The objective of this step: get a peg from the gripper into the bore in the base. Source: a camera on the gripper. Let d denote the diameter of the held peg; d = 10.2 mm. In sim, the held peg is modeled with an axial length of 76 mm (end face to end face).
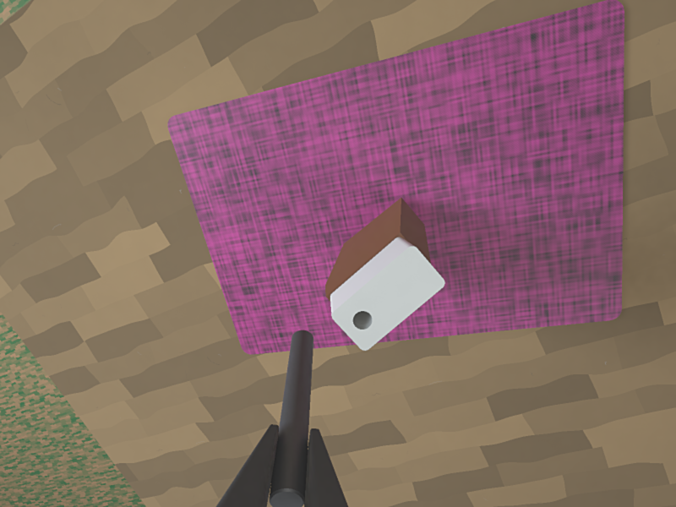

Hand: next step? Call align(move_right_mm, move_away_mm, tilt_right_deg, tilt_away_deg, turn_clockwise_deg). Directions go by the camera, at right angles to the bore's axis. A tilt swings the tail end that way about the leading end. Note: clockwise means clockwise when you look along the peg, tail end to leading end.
align(30.7, 7.3, 2, -14, 0)

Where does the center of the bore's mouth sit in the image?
(362, 320)

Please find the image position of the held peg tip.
(302, 338)

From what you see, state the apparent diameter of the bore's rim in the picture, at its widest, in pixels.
20

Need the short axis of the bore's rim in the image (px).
18

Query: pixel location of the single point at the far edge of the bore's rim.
(363, 329)

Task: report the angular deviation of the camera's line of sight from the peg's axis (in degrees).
36

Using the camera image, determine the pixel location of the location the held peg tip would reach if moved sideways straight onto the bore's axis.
(370, 346)

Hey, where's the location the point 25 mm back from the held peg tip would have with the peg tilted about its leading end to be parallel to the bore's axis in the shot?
(299, 363)

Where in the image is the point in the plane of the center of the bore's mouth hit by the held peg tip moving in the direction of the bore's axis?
(305, 313)
